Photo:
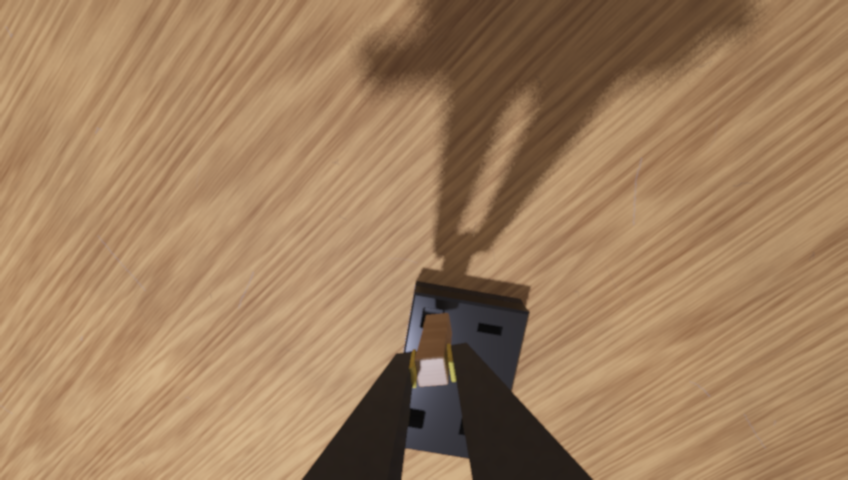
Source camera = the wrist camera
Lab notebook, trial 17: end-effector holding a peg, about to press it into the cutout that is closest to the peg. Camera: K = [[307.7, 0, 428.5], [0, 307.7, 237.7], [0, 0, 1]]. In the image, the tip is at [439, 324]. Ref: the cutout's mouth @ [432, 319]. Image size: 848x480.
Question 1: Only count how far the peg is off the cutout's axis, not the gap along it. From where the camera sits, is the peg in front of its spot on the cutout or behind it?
in front
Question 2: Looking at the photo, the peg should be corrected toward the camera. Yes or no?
No
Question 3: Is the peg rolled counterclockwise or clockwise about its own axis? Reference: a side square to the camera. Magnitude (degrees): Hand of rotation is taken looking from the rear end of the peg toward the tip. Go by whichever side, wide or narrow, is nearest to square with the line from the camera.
counterclockwise, 18.1°
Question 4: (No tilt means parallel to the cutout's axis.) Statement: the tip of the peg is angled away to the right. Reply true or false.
true
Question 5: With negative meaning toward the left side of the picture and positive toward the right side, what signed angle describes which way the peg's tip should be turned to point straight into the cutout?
-5.9°
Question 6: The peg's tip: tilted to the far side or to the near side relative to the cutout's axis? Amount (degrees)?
near side, 3.0°
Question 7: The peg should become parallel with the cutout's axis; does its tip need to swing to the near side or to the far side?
far side
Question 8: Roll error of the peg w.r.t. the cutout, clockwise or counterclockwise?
counterclockwise
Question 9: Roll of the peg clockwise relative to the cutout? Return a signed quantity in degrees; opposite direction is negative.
-19.2
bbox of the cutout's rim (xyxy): [419, 307, 444, 331]
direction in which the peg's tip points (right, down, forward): [0.11, -0.18, 0.98]
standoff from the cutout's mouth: 12 mm
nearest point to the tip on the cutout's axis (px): [432, 330]
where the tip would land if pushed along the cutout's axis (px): [438, 314]
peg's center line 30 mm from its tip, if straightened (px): [441, 358]
